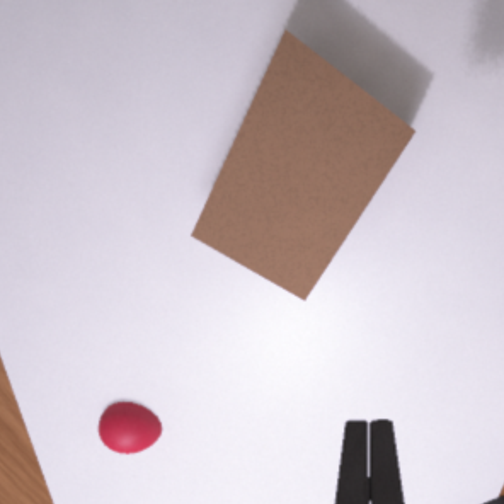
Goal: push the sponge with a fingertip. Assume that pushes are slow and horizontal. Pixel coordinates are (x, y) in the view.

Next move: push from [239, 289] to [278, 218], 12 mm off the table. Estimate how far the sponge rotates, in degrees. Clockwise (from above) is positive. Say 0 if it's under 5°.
0
